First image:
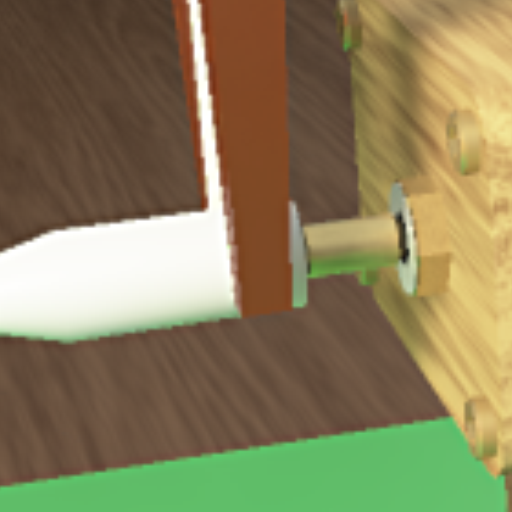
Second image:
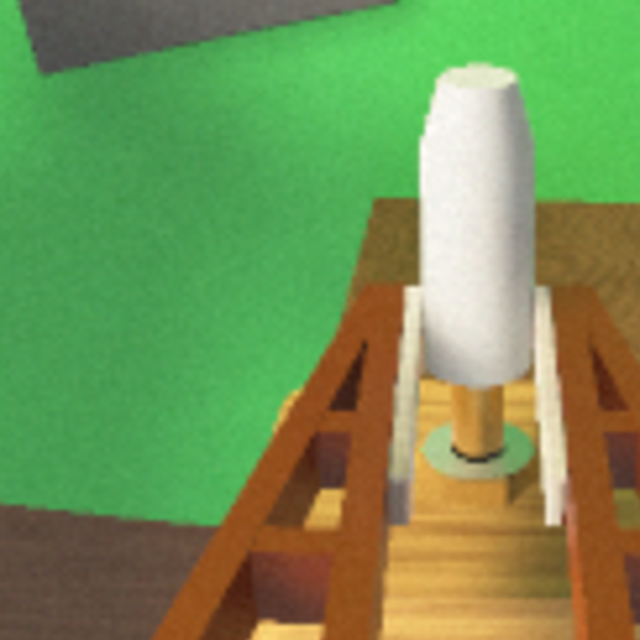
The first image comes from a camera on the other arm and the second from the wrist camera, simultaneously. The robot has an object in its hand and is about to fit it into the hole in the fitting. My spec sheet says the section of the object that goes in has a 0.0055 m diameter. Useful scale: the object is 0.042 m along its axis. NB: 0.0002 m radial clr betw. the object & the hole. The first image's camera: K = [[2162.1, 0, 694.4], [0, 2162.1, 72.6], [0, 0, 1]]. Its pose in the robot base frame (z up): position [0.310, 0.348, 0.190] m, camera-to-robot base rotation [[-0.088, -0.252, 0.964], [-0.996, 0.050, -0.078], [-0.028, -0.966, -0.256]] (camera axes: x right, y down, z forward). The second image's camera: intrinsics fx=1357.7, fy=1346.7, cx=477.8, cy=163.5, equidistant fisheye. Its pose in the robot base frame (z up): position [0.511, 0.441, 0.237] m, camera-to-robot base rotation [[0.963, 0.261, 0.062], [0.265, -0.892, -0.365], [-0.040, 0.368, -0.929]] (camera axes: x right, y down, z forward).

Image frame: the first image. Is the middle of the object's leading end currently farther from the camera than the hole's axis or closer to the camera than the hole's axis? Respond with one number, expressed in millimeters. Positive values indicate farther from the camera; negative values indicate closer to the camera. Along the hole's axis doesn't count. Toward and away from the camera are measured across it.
0
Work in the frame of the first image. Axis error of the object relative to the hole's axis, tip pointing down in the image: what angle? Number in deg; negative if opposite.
0
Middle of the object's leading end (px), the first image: (401, 237)
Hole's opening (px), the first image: (402, 238)
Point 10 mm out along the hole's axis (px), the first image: (308, 252)
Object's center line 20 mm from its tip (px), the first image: (209, 265)
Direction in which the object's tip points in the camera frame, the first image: [0.94, -0.11, 0.33]
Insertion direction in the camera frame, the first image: [0.94, -0.11, 0.33]
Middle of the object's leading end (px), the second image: (478, 447)
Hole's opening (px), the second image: (478, 448)
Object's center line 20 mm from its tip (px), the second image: (478, 282)
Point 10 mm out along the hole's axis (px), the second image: (478, 368)
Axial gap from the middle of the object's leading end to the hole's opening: 0 mm
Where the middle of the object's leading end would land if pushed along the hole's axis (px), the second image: (478, 448)
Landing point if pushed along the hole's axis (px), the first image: (402, 237)
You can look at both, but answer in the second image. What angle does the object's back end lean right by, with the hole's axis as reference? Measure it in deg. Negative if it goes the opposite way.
0
